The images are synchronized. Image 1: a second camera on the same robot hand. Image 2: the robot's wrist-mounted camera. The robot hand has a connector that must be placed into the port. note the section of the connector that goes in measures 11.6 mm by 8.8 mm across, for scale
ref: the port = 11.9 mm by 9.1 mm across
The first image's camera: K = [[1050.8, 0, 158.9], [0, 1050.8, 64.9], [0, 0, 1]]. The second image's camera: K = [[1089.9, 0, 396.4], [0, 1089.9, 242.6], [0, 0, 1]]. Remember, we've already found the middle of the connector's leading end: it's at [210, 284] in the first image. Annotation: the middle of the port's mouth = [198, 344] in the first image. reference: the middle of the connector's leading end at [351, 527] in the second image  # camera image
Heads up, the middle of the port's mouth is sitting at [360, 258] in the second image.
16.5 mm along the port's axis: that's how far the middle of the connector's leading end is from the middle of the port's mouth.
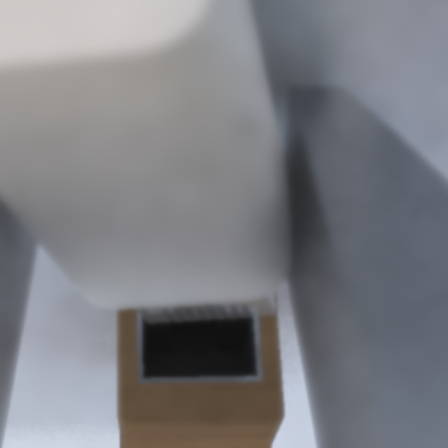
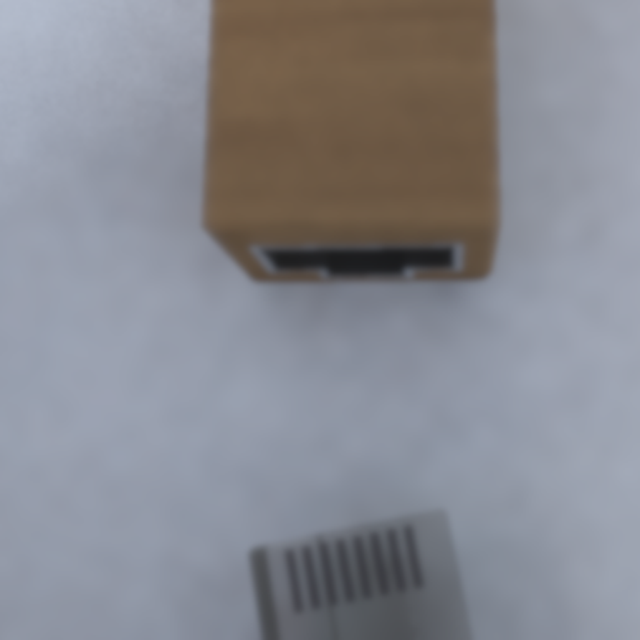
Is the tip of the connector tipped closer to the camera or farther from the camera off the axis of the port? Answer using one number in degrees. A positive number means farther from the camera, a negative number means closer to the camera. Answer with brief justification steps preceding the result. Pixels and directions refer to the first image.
Tip at [210, 284]
30 mm back along its center line: [142, 145]
If it were straight, that would be at [228, 134]
The difference has a component of 17.4 px closer to the camera
At about 13.31 px/mm, that's 17.4 / 13.31 = 1.3 mm
Its tail end leans asin(1.3 / 30) = 2° that way, so its tip points farther from the camera
So: 2

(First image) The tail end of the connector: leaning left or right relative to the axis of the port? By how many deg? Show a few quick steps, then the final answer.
Tip at [210, 284]
30 mm back along its center line: [142, 145]
If it were straight, that would be at [228, 134]
The difference has a component of 84.3 px left
At about 14.87 px/mm, that's 84.3 / 14.87 = 5.7 mm
Its tail end leans asin(5.7 / 30) = 11° that way, so its tip points right
So: Left, 11°

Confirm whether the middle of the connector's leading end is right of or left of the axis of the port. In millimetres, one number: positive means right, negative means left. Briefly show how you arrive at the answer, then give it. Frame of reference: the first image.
Tip at [210, 284], port at [198, 344]
Gap along the axis ≈ 16.5 mm
Pushed straight in, it lands at [203, 337]
Its miss has a component of 4.0 px right
Scale that way ≈ 9.56 px/mm
Offset = 4.0 / 9.56 = 0.4 mm
So: 0.4

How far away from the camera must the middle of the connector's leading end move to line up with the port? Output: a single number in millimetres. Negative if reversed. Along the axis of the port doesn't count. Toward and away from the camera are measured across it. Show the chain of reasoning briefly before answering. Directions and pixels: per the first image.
The first image: tip at [210, 284], port at [198, 344]
The second image: tip at [351, 527], port at [360, 258]
Let g be the gap along the axis, d the offset away from the first image's camera, and s the offset to the right in the first image
s ≈ 0.4 mm
In the first image it looks 5.4 mm out along the axis: 0.28 g + 0.96 d - 0.01 s = 5.4
In the second image it looks 16.3 mm out along the axis: 0.98 g + 0.21 d - 0.01 s = 16.3
Solving: g = 16.5 mm, d = 0.8 mm
So: -0.8

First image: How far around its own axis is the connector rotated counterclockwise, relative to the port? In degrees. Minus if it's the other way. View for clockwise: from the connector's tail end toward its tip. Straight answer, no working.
-1
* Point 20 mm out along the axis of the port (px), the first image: [206, 279]
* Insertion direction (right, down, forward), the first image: [0.00, 0.51, 0.86]
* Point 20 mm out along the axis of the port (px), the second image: [358, 589]
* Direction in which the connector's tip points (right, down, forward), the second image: [-0.19, -0.95, 0.24]
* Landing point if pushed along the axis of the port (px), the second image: [353, 261]
